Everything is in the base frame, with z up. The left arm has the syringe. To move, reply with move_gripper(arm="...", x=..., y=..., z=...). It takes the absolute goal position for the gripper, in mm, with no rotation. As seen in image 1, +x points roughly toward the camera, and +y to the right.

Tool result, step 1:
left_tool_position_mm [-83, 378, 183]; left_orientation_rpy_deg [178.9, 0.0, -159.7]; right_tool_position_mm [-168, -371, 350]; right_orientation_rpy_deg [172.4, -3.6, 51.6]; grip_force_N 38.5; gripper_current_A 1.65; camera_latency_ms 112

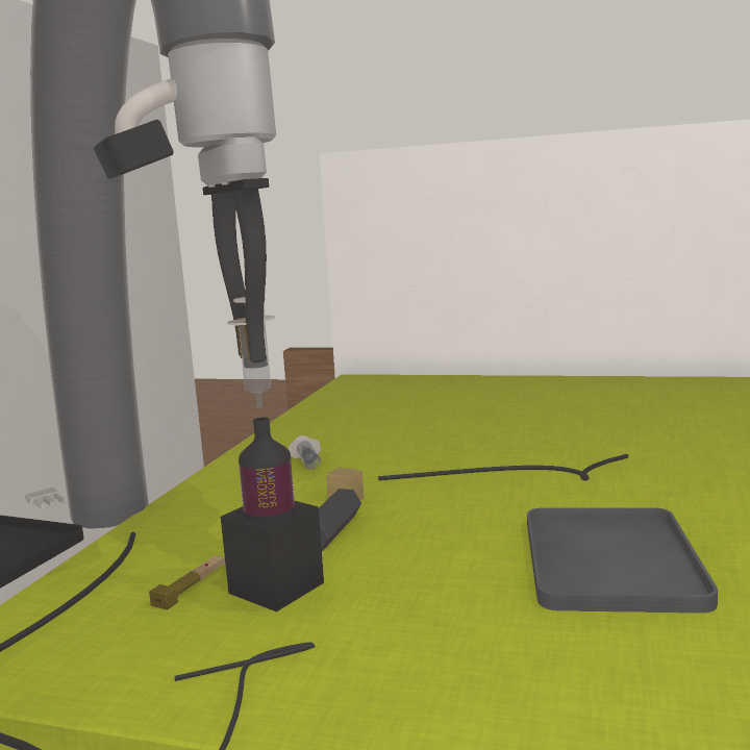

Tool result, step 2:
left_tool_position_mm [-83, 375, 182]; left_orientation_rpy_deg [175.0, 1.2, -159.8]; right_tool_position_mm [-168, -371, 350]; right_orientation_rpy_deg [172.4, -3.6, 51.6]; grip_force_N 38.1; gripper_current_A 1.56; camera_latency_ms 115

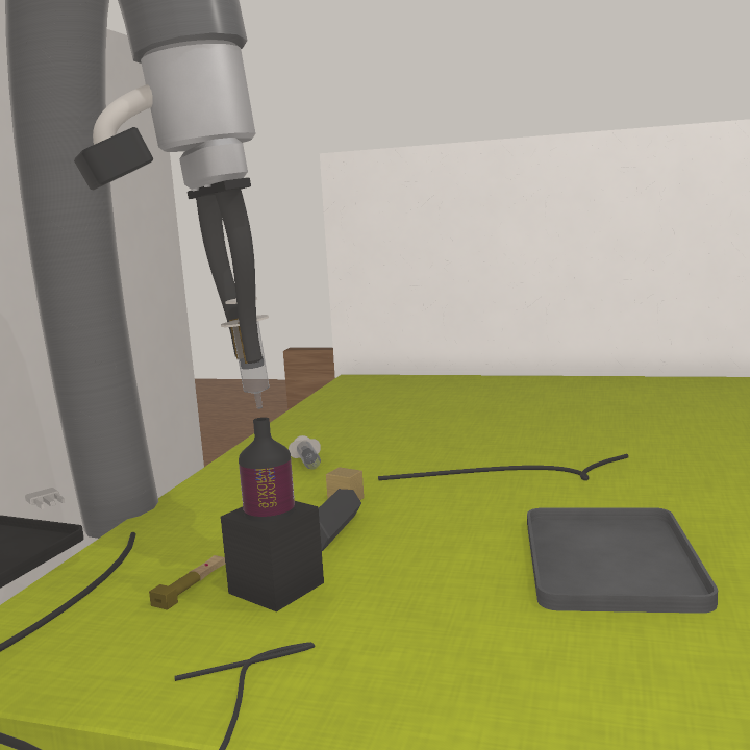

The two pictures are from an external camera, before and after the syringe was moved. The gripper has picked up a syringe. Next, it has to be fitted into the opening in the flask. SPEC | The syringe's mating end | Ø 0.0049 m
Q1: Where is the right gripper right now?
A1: [-168, -371, 350]

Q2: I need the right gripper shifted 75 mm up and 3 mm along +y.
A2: move_gripper(arm="right", x=-168, y=-368, z=425)

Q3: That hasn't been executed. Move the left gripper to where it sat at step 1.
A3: move_gripper(arm="left", x=-83, y=378, z=183)

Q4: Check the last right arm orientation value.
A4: [172.4, -3.6, 51.6]
